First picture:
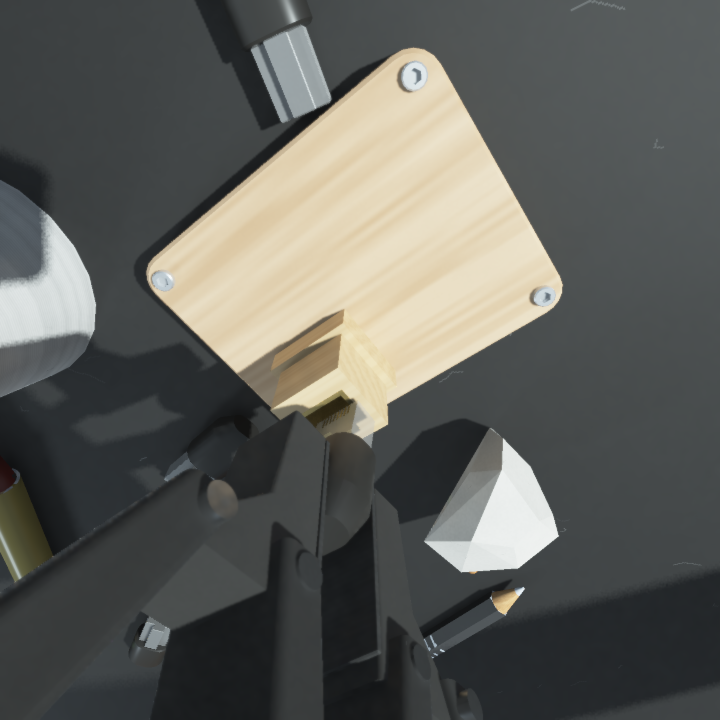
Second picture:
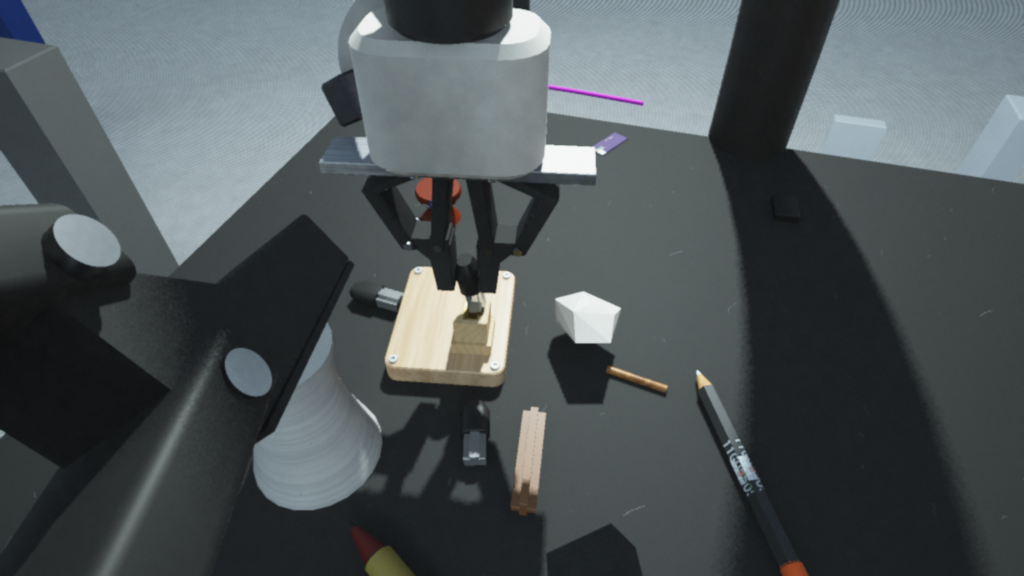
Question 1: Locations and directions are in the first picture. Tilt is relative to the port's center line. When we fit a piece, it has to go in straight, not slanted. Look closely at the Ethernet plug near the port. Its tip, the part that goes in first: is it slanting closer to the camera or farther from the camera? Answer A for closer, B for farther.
B
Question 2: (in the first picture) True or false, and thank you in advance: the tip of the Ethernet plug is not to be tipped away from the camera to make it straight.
True
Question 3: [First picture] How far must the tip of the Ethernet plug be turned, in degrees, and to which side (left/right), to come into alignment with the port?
5 degrees, left
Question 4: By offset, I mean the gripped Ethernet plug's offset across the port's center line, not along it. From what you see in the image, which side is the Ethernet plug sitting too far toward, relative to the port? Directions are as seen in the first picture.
The right
